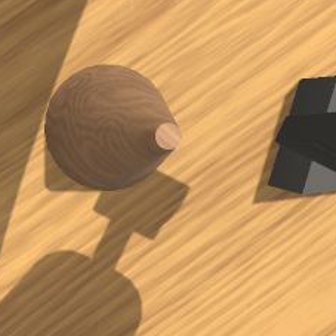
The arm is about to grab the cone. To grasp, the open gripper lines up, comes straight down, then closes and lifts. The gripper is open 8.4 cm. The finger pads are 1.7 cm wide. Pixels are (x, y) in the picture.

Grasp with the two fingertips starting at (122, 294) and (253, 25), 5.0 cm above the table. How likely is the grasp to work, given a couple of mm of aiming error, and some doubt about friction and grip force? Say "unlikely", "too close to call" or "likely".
too close to call
